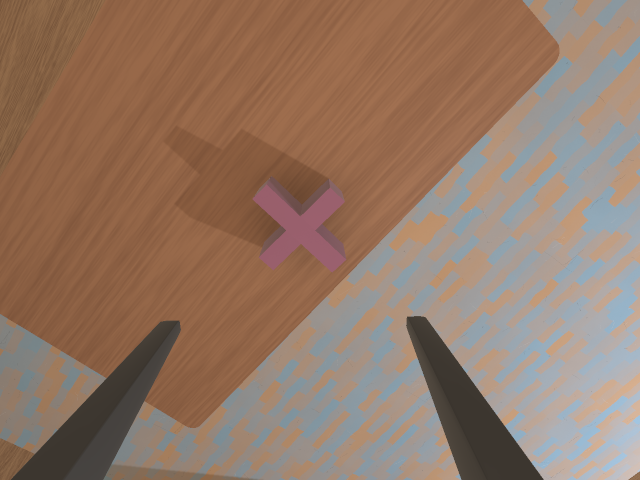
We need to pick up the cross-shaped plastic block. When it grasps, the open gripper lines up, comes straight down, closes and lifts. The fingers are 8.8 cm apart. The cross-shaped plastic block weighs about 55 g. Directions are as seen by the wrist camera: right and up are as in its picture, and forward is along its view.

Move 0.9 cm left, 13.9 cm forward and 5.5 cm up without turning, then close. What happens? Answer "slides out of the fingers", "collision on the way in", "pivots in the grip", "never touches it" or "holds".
holds

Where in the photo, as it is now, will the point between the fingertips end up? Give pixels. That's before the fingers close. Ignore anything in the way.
(294, 209)

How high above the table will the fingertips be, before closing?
0.6 cm
